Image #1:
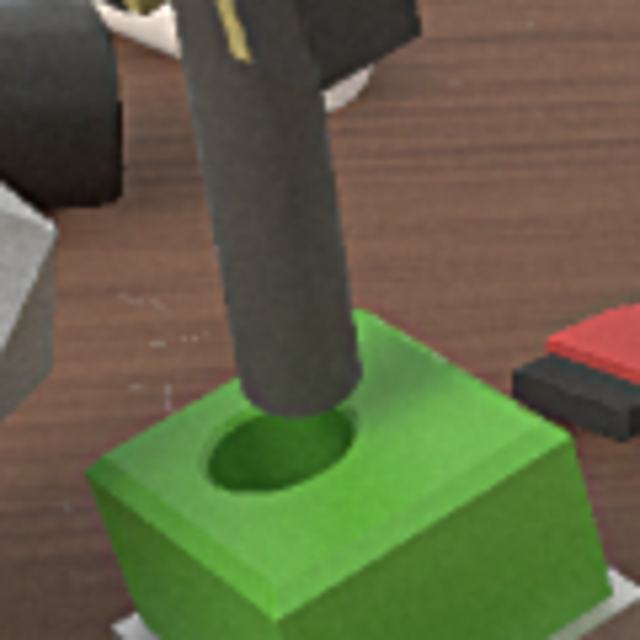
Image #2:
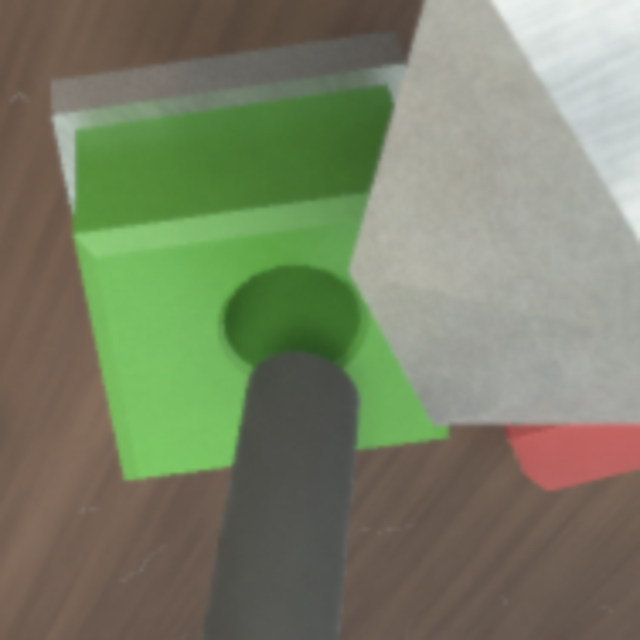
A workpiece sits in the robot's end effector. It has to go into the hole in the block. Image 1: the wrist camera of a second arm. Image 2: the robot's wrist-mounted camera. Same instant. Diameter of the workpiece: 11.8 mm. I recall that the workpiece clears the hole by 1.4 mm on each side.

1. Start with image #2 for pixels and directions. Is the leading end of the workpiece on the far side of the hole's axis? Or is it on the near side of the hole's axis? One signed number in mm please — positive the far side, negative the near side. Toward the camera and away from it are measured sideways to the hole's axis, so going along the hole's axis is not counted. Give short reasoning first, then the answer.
Image #2: leading end at x=302, y=396, hole at x=292, y=326
Image #1: leading end at x=301, y=374, hole at x=279, y=442
Let g be the gap along the axis, d the offset away from image #2's camera, and s the offset to the right in image #2
s ≈ -0.3 mm
In image #2 it looks 6.9 mm out along the axis: 0.65 g + 0.76 d = 6.9
In image #1 it looks 4.0 mm across the axis (right is positive): 0.92 d - 0.39 s = 4.0
Solving: g = 5.7 mm, d = 4.2 mm
Answer: +4.2
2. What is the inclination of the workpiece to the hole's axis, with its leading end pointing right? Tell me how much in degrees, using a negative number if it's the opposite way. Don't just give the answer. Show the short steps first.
Leading end at x=302, y=396
20 mm back along its center line: x=280, y=558
If it were straight, that would be at x=331, y=553
The difference has a component of 50.8 px left
At about 10.93 px/mm, that's 50.8 / 10.93 = 4.6 mm
Its back end leans asin(4.6 / 20) = 13° that way, so its leading end points right
Answer: +13
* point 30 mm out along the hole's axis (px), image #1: x=191, y=181
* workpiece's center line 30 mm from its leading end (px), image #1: x=262, y=135
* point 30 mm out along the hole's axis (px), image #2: x=335, y=556
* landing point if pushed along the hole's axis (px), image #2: x=295, y=358
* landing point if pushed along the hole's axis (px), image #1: x=316, y=421
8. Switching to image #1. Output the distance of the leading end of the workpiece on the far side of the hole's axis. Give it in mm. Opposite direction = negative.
+1.4
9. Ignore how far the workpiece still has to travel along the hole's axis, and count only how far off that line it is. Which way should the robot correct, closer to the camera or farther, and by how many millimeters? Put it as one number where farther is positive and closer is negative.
-1.4 mm
